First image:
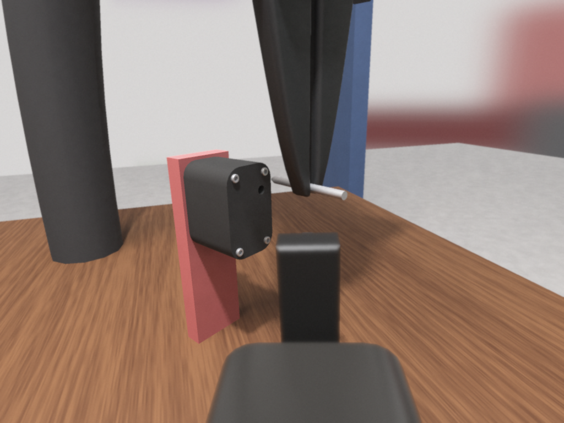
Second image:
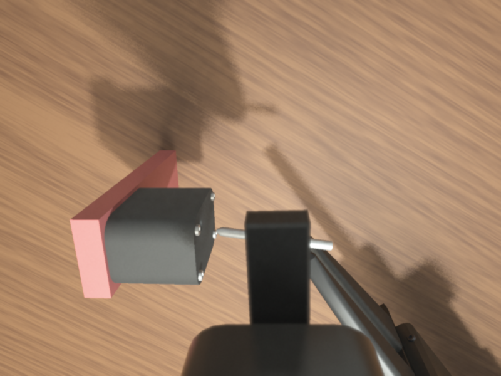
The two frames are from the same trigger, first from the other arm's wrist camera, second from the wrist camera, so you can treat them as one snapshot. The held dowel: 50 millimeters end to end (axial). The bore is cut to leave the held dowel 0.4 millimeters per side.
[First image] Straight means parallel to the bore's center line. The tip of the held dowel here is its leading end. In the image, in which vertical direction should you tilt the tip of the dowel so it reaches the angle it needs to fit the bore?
Down

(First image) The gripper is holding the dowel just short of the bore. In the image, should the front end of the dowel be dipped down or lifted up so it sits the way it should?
down

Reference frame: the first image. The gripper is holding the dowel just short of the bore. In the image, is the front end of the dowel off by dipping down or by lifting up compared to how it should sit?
up

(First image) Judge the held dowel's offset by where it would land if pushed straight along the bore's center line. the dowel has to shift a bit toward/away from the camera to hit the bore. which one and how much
away, 1.5 mm

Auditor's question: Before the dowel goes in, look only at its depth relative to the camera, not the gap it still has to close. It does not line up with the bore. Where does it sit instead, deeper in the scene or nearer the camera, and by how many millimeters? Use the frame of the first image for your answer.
Nearer the camera, 1.5 mm

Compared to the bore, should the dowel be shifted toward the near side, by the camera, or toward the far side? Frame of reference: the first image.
Toward the far side, 1.5 mm.

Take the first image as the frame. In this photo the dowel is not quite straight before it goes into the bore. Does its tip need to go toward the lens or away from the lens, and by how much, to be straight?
Toward the lens, 7°

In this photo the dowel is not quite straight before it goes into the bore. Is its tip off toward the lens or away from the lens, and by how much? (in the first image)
Away from the lens, 7°

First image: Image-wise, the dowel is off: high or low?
High

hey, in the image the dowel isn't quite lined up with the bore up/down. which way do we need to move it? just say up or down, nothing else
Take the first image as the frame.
down

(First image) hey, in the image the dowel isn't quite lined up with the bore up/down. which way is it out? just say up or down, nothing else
up
